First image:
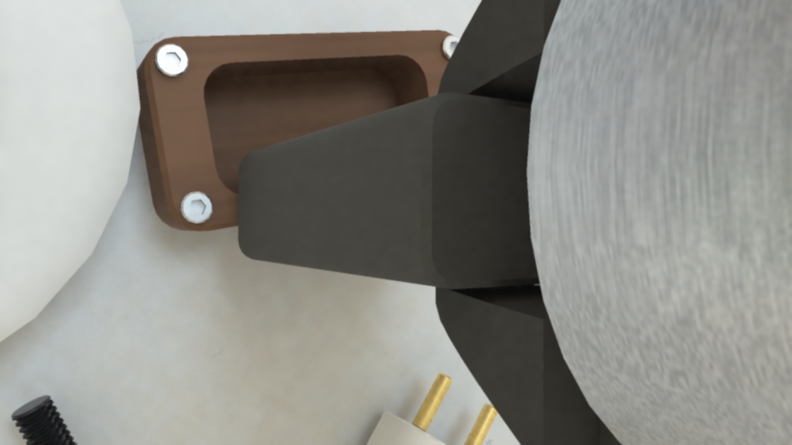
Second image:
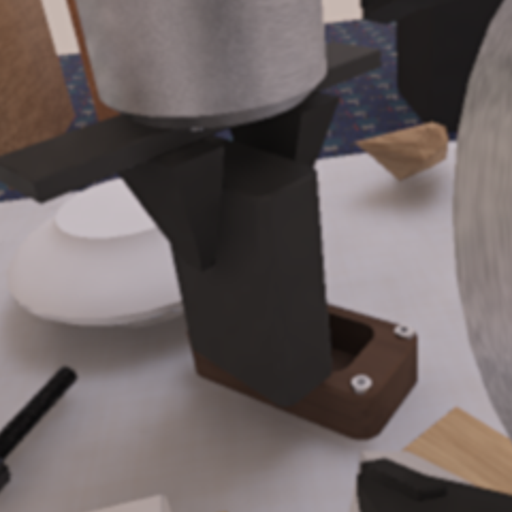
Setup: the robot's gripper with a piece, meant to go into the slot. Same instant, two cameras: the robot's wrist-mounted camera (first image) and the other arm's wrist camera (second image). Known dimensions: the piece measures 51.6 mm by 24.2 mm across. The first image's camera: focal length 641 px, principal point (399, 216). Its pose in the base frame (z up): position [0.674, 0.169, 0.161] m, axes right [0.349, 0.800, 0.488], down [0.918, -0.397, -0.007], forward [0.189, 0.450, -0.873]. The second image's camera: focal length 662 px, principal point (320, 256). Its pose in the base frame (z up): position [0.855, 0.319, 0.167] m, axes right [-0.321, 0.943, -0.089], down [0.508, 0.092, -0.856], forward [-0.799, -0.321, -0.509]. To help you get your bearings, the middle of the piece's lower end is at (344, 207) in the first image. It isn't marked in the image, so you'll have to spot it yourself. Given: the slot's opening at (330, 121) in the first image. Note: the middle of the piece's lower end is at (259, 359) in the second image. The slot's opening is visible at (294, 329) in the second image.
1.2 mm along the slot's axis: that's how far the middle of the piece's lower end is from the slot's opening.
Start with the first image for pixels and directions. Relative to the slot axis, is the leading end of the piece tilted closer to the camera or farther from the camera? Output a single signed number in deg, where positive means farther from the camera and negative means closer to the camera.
-1.7
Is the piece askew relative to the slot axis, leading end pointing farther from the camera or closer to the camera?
closer
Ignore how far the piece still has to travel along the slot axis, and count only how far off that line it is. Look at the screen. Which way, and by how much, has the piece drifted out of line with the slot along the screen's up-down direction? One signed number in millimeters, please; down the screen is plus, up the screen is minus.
+20.6 mm
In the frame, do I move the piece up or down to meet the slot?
up
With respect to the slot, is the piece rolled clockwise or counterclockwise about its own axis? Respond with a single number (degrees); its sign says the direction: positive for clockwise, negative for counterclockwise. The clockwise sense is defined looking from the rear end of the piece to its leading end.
+10.0
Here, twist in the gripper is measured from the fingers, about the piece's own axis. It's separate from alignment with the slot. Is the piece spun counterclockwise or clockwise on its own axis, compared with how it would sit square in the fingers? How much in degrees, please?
0.0°
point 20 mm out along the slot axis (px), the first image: (367, 108)
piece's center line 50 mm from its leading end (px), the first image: (472, 200)
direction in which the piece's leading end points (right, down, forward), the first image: [-0.51, 0.01, 0.86]
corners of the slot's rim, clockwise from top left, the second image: (210, 331), (258, 290), (381, 328), (339, 377)
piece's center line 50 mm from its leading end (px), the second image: (241, 235)
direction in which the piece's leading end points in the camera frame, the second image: [0.06, 0.85, 0.53]
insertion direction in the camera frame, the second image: [0.09, 0.86, 0.51]
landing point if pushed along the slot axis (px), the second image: (260, 361)
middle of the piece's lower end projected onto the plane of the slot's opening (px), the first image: (342, 207)
